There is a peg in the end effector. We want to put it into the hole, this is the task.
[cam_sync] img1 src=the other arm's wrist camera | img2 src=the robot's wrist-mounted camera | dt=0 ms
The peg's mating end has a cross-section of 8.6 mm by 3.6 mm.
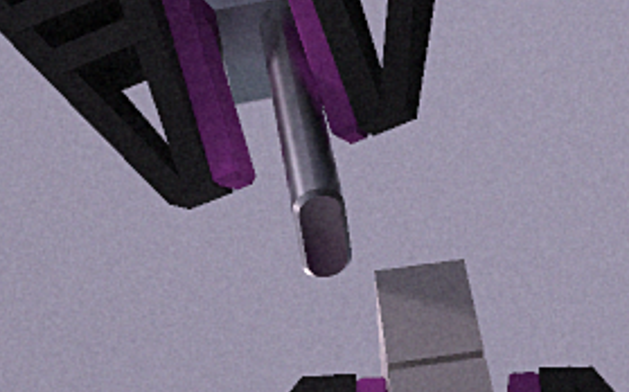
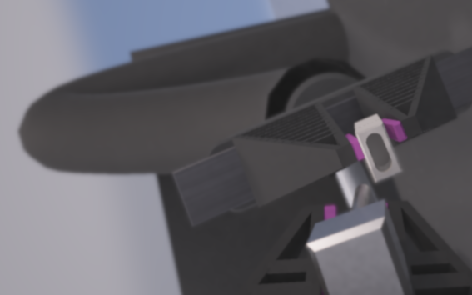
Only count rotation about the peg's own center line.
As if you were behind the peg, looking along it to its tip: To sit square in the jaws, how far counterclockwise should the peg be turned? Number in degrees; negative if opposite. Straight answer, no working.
-17
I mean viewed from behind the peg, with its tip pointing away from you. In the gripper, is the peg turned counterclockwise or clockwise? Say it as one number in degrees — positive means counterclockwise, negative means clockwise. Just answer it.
17
